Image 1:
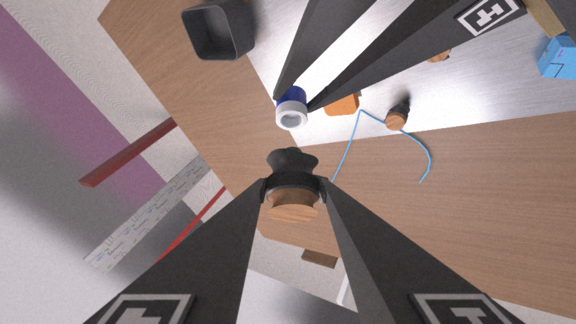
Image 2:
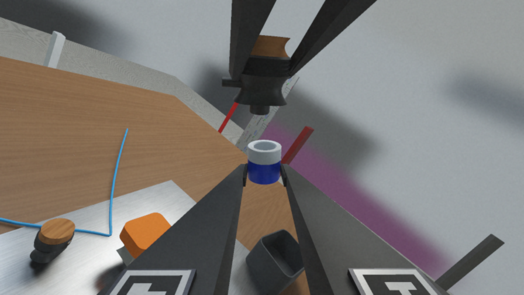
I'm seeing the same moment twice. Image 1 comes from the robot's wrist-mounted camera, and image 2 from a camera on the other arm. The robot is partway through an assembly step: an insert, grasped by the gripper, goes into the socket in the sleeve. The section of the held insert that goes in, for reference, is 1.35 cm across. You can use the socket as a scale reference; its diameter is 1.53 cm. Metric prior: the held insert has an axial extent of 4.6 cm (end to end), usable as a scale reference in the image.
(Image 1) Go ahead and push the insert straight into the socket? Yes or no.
No. Tilt the insert's rear end 5° away from the viewer, pivoting on its leading end. Move the insert 7.1 mm toward the viewer. Then push it straight in.
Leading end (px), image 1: (292, 152)
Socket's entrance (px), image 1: (291, 121)
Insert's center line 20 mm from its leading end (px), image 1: (292, 176)
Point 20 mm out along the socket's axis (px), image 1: (292, 144)
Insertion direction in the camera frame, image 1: [0.00, -0.88, 0.48]
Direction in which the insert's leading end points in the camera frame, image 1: [0.01, -0.83, 0.56]
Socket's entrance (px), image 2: (264, 145)
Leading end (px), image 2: (259, 112)
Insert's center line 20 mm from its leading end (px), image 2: (261, 81)
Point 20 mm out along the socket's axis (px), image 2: (265, 116)
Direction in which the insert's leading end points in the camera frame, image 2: [-0.08, 0.89, 0.44]
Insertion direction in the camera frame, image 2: [-0.02, 0.93, 0.38]
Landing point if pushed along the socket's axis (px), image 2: (258, 142)
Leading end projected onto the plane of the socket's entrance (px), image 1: (292, 127)

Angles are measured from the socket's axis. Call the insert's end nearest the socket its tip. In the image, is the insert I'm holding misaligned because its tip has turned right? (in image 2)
No

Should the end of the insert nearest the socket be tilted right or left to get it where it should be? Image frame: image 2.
right
